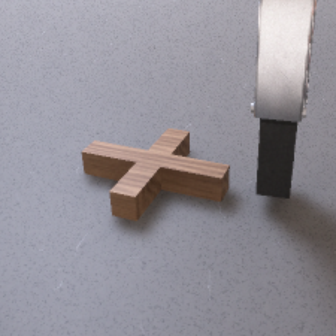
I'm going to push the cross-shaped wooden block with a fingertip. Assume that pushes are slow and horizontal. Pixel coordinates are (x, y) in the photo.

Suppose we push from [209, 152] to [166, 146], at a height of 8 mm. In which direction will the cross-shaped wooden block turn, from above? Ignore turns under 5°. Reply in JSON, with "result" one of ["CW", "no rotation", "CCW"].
{"result": "CCW"}
